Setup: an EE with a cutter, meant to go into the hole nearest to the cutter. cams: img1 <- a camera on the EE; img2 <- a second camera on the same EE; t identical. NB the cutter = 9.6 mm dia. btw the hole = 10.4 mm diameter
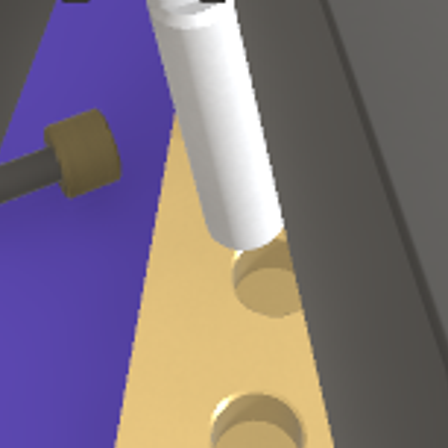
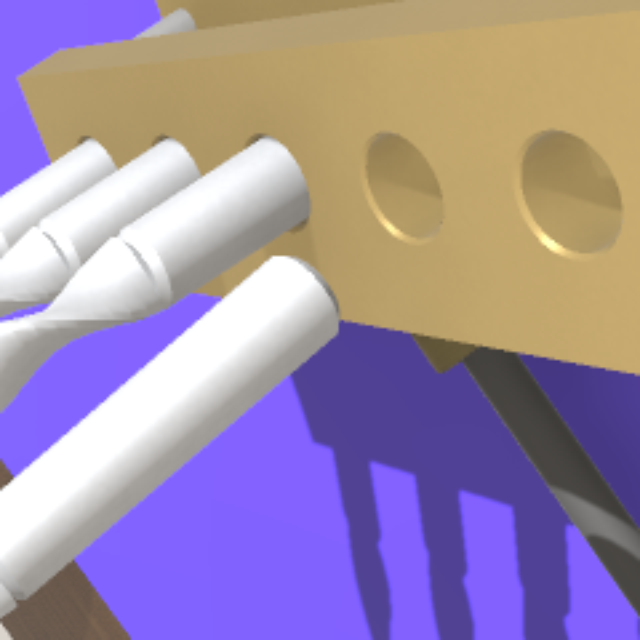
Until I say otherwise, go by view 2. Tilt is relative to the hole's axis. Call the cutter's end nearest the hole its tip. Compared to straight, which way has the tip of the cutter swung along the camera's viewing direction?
Toward the camera
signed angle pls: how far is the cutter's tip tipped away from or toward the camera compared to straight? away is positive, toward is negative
-4°
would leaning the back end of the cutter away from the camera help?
no
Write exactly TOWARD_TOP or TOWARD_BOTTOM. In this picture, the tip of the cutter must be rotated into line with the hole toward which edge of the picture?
TOWARD_BOTTOM
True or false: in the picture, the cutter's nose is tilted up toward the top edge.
True
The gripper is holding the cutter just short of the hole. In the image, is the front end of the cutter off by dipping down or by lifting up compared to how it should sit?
up
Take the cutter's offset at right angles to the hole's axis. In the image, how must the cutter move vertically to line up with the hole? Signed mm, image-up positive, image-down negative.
+3 mm
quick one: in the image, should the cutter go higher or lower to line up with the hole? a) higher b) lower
a
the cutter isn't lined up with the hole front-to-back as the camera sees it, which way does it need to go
forward, toward the camera
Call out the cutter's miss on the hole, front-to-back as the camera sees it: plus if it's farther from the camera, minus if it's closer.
+1 mm
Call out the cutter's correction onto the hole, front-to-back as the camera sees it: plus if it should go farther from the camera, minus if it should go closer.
-1 mm
